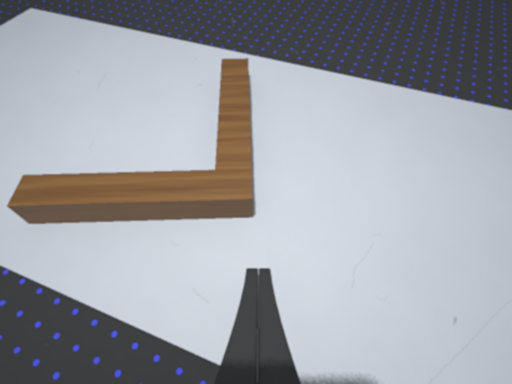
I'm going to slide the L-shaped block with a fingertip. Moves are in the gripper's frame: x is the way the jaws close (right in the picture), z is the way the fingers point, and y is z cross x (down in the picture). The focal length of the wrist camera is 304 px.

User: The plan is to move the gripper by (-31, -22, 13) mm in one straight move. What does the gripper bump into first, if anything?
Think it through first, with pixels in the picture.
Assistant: Path of the gripper's tip: (258, 274) to (197, 222)
Height above the table: 7 mm to 18 mm
Nothing is in the way.
Answer: Nothing
